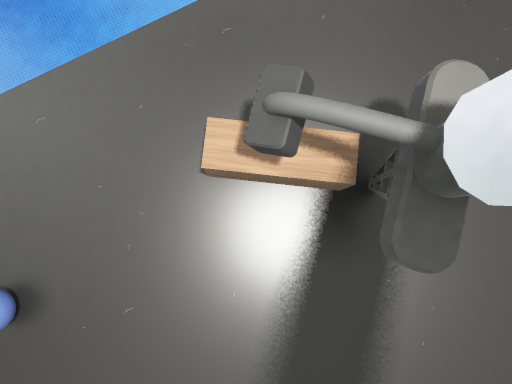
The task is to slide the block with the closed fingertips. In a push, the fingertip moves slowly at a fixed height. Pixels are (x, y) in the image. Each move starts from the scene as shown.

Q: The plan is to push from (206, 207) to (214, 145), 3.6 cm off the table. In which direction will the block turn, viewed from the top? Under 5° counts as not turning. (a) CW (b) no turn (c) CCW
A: a

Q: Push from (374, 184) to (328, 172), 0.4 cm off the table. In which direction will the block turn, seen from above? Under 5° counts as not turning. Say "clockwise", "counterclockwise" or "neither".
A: neither

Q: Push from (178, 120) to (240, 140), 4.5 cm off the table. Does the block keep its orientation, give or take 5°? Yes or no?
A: Yes

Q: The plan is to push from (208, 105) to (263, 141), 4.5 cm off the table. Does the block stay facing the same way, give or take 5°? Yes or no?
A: No

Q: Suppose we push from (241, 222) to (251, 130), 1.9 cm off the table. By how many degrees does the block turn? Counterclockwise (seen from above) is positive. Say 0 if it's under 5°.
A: -44

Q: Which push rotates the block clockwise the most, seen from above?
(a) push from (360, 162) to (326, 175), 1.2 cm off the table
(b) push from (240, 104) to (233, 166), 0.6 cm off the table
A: (a)

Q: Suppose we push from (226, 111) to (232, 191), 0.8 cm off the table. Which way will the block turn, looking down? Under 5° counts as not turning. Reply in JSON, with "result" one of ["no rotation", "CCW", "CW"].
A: {"result": "CCW"}

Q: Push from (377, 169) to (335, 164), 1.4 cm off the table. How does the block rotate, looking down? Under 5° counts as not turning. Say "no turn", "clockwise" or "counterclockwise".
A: no turn

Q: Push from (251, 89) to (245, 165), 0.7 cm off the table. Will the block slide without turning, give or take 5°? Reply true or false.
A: false

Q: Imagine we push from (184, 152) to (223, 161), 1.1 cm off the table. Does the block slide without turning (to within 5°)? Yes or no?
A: Yes
